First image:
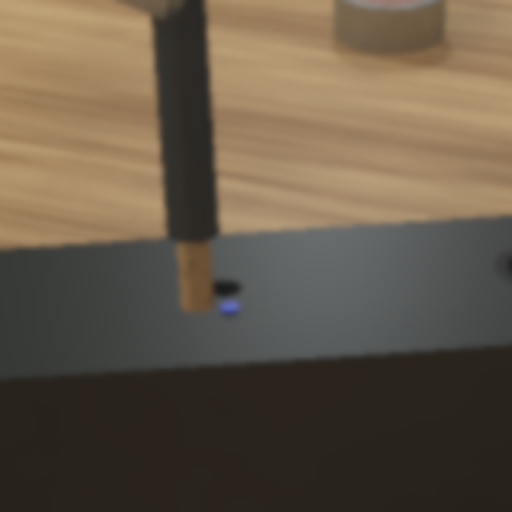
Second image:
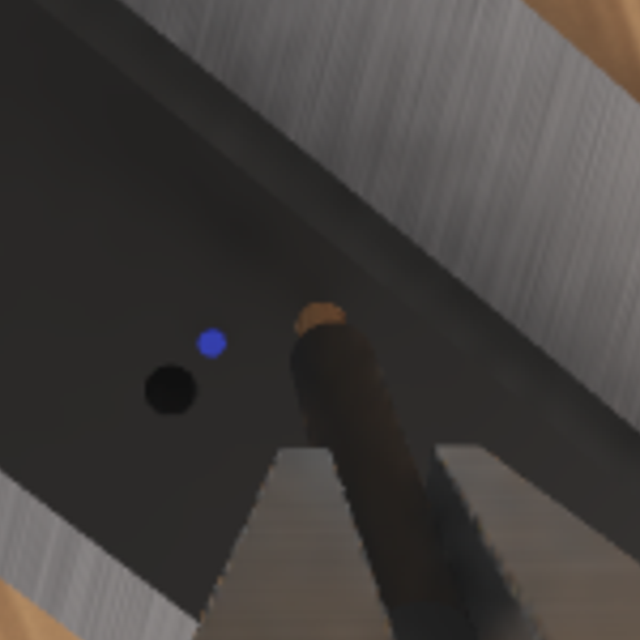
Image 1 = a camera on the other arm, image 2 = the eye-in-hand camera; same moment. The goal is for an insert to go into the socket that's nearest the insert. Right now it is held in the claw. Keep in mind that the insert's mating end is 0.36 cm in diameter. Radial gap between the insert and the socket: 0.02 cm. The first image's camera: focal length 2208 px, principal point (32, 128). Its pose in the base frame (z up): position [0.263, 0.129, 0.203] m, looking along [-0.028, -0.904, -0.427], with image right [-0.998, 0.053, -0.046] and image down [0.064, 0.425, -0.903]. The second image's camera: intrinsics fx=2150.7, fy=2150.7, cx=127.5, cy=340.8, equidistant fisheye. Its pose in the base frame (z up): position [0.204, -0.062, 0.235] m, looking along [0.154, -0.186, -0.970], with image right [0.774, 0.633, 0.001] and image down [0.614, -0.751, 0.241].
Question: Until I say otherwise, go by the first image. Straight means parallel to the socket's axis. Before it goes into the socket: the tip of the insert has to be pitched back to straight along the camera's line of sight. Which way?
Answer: Away from the lens
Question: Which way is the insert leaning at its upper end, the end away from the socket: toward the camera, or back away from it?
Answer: Back away from it
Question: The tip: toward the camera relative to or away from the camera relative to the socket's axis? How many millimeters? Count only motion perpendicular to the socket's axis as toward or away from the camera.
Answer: 12 mm toward
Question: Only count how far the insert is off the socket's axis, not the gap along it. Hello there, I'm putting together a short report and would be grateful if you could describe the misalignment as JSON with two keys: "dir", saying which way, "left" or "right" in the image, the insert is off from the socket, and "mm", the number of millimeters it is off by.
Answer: {"dir": "left", "mm": 3}
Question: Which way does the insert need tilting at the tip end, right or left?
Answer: Left
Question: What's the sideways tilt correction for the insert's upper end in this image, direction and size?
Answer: Right, 2.5°
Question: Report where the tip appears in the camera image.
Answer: (197, 305)
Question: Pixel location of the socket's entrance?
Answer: (224, 288)
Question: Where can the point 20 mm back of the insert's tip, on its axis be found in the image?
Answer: (186, 138)
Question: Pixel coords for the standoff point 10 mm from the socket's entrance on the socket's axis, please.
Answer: (223, 211)
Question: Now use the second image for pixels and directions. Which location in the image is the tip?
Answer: (321, 324)
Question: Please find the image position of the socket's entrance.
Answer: (170, 390)
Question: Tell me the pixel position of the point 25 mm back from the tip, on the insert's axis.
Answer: (356, 440)
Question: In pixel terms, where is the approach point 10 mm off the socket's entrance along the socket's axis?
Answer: (173, 427)
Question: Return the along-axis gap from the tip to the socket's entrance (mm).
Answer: 5
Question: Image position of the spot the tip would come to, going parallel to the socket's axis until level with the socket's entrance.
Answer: (315, 309)
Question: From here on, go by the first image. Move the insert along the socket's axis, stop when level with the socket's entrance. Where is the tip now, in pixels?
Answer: (198, 343)
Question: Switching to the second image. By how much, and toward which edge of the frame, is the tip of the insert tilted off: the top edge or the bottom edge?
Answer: 3.4° toward the top edge
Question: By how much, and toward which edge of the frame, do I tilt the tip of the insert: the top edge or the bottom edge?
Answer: 3.4° toward the bottom edge
